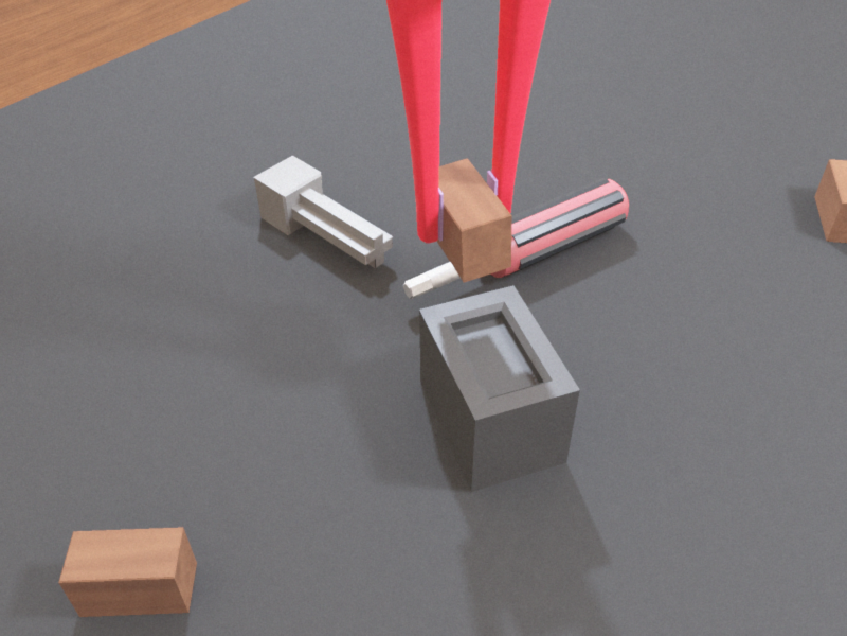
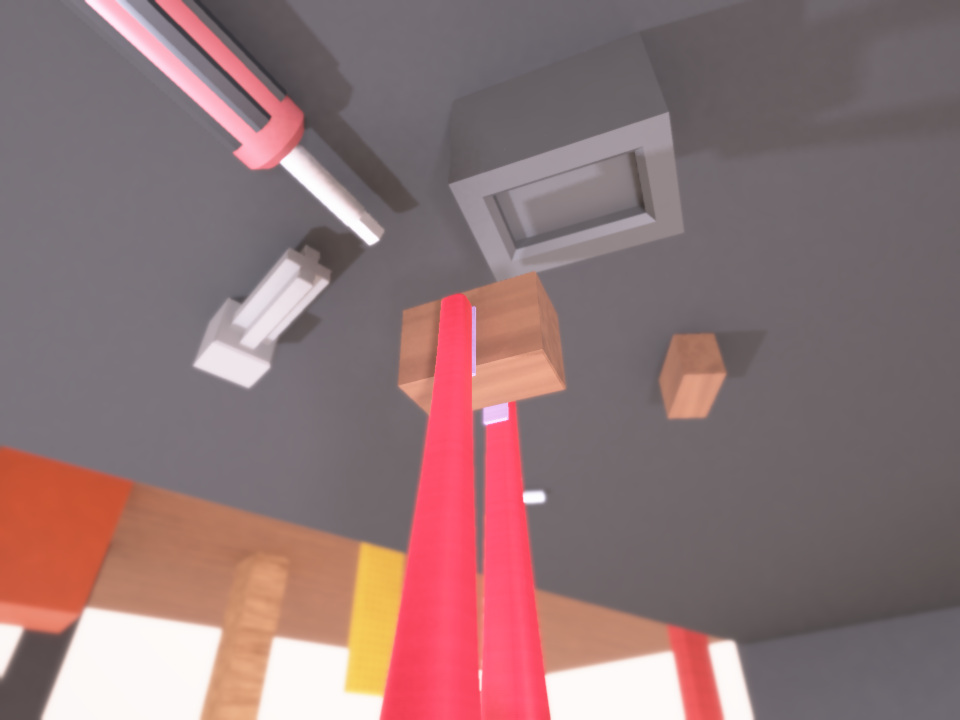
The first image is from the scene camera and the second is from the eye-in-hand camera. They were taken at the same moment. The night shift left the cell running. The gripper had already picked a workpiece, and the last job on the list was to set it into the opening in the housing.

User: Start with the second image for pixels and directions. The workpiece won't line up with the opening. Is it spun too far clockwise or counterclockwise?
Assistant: It's spun 2° too far counterclockwise.

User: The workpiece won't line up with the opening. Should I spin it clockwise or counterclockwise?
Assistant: Spin it 2° clockwise.

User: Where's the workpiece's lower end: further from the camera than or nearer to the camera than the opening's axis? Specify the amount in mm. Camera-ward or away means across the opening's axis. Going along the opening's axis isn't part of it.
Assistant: 8 mm further

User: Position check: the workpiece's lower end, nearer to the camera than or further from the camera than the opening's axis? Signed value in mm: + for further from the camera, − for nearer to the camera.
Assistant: 8

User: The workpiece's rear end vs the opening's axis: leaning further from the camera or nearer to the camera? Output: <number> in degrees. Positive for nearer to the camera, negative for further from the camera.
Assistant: -3

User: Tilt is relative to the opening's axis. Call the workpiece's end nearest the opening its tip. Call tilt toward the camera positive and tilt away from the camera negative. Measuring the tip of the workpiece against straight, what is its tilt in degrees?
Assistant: +3°
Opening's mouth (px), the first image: [496, 347]
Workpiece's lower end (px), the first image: [466, 244]
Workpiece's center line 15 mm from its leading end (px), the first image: [465, 209]
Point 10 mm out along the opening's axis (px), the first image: [497, 327]
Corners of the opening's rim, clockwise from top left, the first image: [450, 319], [501, 306], [544, 378], [490, 393]
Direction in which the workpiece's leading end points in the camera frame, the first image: [0.06, 0.70, 0.72]
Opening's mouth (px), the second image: [571, 209]
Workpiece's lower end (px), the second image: [480, 311]
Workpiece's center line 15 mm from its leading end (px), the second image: [482, 362]
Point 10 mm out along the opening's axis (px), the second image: [575, 235]
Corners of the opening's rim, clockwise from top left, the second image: [492, 200], [635, 156], [647, 217], [516, 254]
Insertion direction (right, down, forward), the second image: [0.00, -0.79, 0.61]
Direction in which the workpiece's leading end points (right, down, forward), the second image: [-0.02, -0.83, 0.56]
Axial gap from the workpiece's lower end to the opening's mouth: 26 mm
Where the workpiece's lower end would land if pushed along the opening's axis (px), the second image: [480, 240]
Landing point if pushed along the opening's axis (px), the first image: [464, 300]

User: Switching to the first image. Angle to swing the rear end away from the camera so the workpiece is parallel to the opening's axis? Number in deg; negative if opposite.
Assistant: 1

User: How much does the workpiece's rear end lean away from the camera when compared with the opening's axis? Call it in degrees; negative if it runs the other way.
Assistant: -1

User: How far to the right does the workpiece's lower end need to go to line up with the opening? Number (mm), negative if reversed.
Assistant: 12
